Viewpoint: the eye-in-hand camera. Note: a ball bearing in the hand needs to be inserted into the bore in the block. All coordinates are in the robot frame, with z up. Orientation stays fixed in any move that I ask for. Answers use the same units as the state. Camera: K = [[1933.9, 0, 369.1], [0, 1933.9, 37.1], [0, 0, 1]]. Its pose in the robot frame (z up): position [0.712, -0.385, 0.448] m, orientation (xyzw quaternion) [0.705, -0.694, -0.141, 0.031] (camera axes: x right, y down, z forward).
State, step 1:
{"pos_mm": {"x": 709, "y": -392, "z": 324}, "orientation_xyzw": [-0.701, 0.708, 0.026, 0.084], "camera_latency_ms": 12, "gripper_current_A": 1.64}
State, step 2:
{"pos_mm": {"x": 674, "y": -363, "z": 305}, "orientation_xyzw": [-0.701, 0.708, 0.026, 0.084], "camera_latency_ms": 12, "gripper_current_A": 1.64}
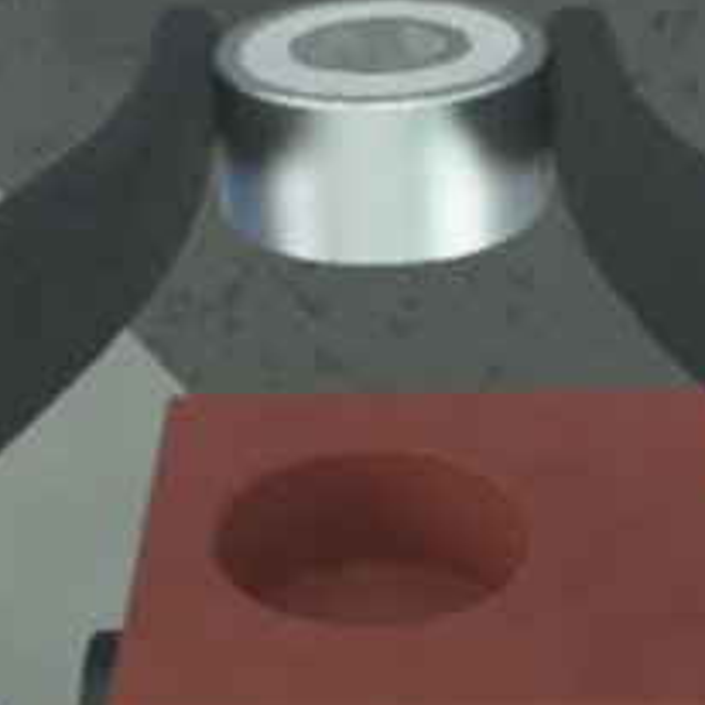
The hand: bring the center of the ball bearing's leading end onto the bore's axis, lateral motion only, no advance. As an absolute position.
{"x": 674, "y": -361, "z": 304}

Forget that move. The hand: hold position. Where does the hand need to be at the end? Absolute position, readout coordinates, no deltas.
{"x": 674, "y": -363, "z": 305}

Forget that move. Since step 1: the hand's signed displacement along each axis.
{"x": -35, "y": 29, "z": -19}
